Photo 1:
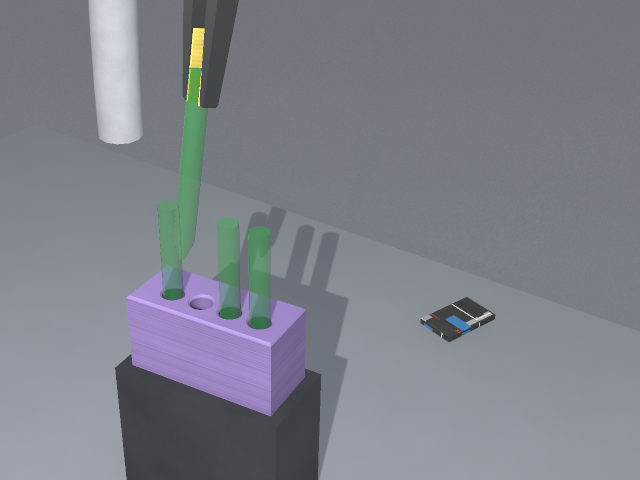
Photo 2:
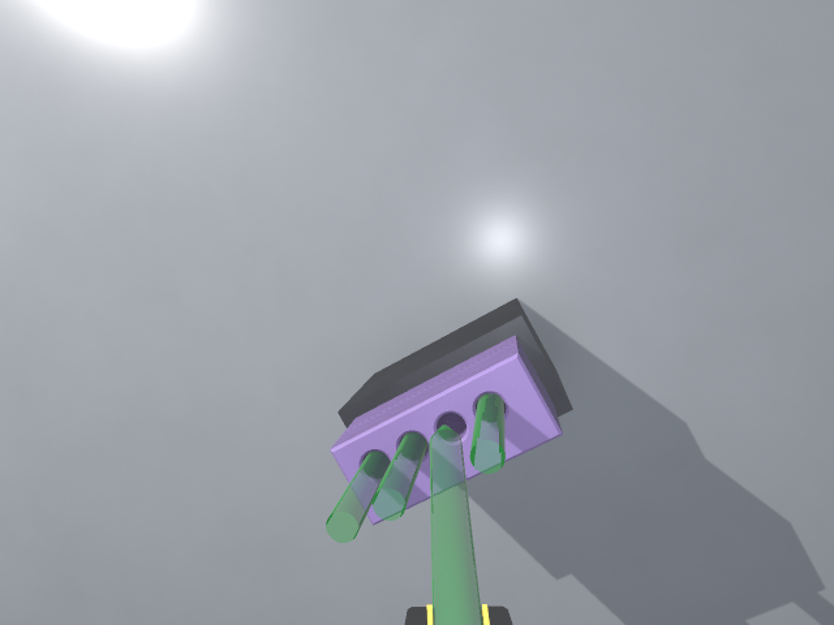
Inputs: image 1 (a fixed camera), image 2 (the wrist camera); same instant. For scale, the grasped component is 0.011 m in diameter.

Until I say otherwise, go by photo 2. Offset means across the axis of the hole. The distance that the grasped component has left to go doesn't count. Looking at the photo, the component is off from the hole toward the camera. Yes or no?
Yes
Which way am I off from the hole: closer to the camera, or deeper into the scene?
Closer to the camera.
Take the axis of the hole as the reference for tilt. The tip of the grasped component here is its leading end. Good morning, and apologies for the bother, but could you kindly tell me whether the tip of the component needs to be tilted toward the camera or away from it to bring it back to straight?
Away
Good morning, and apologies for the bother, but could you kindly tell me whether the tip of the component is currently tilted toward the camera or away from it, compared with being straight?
Toward
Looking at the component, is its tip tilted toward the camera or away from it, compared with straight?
toward
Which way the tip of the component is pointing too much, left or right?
It points too much to the left.
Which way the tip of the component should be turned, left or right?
It should be turned to the right.
